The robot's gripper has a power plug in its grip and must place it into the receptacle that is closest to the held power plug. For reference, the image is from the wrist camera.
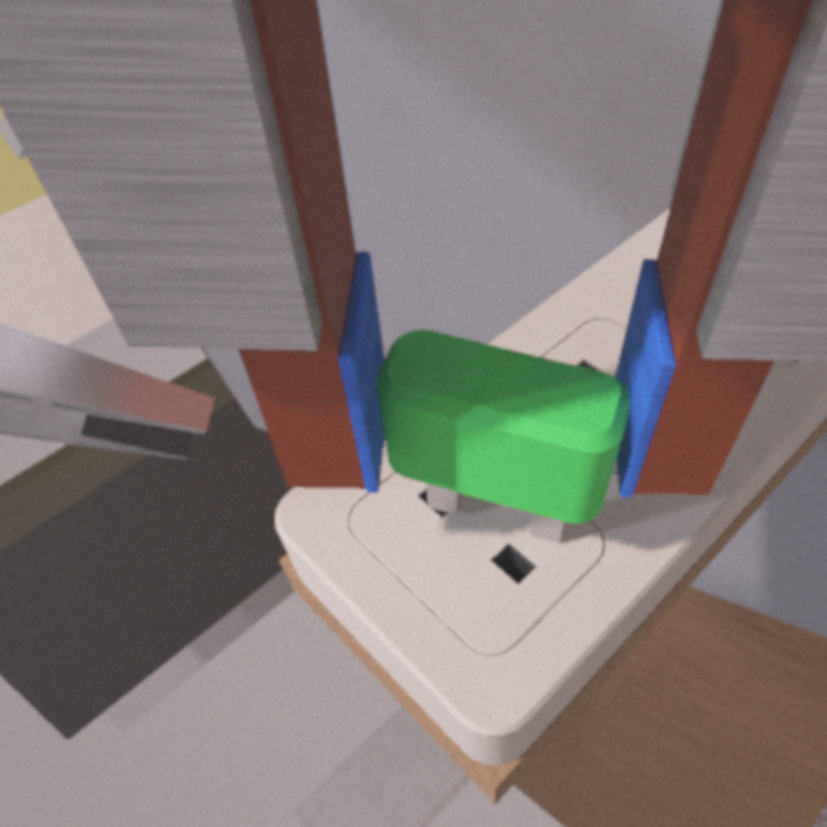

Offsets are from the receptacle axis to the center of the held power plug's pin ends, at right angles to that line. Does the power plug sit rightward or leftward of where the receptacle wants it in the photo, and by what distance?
Rightward, 4.3 mm
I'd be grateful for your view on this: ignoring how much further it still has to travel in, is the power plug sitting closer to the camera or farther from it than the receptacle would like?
farther
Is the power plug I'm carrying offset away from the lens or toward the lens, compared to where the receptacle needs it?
It's offset away from the lens.
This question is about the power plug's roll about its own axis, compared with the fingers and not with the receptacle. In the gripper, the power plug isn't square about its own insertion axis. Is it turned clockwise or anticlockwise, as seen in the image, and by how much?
clockwise, 16.7°
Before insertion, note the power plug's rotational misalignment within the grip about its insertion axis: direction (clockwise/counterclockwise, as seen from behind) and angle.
Clockwise, 16.7°
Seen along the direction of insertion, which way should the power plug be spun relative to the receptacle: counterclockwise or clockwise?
It should be spun clockwise.
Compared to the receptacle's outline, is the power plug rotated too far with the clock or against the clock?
against
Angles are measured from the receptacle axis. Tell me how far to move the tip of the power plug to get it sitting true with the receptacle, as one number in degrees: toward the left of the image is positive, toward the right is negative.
-1.7°
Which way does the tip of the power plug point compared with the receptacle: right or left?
Left
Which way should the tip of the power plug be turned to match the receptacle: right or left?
Right
